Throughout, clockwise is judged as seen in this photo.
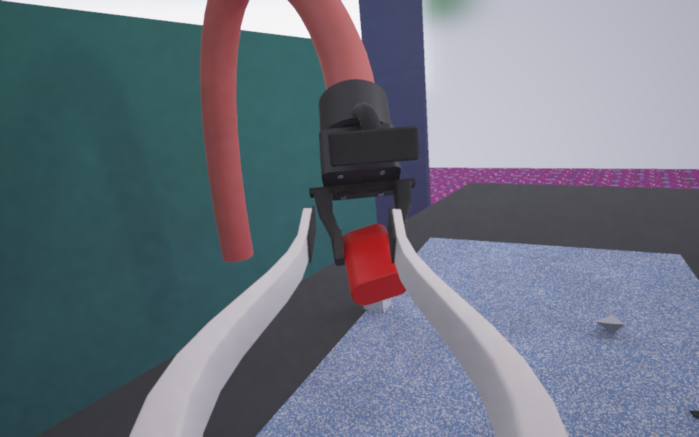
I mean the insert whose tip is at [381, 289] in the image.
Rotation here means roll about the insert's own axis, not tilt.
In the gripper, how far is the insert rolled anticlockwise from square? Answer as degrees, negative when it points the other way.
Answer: 12
